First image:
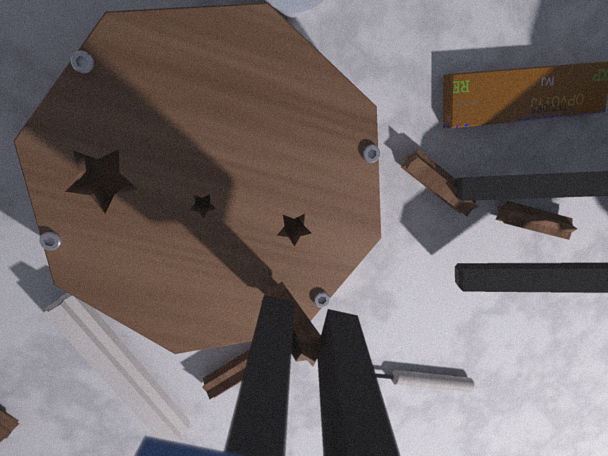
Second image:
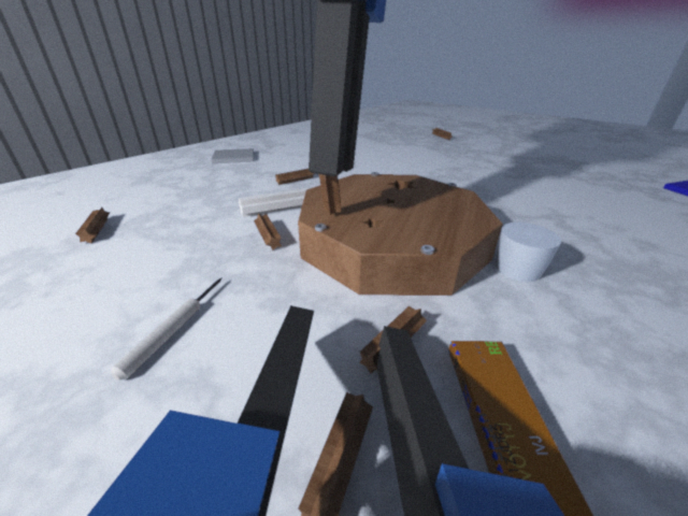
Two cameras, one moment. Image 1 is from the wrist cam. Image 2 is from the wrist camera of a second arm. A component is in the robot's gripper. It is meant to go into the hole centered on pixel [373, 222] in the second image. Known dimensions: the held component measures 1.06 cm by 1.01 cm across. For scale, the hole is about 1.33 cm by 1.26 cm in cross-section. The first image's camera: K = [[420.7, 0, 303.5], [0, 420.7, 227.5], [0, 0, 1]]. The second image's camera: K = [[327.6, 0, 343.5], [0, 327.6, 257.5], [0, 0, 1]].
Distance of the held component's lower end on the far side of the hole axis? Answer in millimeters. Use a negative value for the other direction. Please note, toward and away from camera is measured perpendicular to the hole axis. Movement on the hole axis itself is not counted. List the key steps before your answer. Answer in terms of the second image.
The second image: tip at (333, 209), hole at (373, 222)
The first image: tip at (274, 294), hole at (294, 228)
Let g be the gap along the axis, d the offset away from the second image's camera, and s the offset to the right in the second image
s ≈ -23.5 mm
In the second image it looks 6.4 mm out along the axis: 0.89 g + 0.45 d + 0.03 s = 6.4
In the first image it looks -18.4 mm across the axis (right is positive): -0.9 d + 0.43 s = -18.4
Solving: g = 3.3 mm, d = 9.2 mm
Final answer: 9.2
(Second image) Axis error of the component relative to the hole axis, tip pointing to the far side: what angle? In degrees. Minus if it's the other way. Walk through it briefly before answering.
If it were straight, the component would be seen about 65° from end-on
It's seen about 55° from end-on
Its tail end leans 65 - 55 = 10° to the near side, so its tip points to the far side
Final answer: 10
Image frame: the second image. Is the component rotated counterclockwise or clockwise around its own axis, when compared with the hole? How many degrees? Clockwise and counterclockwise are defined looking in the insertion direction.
Counterclockwise, 4°
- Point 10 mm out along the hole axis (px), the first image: (298, 236)
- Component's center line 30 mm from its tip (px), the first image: (303, 339)
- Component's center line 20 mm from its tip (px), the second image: (329, 179)
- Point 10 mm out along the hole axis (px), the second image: (374, 206)
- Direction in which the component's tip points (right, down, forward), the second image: [0.08, 0.72, 0.69]
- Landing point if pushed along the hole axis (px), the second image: (333, 214)
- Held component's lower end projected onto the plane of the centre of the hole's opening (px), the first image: (273, 290)
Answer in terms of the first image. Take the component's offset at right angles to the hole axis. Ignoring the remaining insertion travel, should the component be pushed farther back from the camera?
No.
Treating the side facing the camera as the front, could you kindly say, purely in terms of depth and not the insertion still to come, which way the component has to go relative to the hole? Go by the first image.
Toward the front
